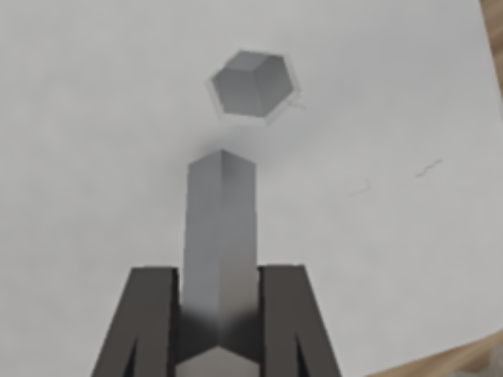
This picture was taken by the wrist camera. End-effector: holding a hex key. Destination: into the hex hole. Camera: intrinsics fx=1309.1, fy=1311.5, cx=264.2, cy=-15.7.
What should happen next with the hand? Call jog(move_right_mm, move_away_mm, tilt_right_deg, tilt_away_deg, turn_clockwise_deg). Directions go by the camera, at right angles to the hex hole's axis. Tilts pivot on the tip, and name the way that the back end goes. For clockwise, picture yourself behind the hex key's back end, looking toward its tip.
jog(5.8, -10.0, 8, -3, -15)
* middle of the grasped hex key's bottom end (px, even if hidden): [222, 175]
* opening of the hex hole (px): [253, 88]
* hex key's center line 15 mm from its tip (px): [220, 268]
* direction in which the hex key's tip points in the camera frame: [-0.01, -0.55, 0.83]
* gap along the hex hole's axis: 1.7 mm
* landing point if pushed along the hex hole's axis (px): [220, 166]
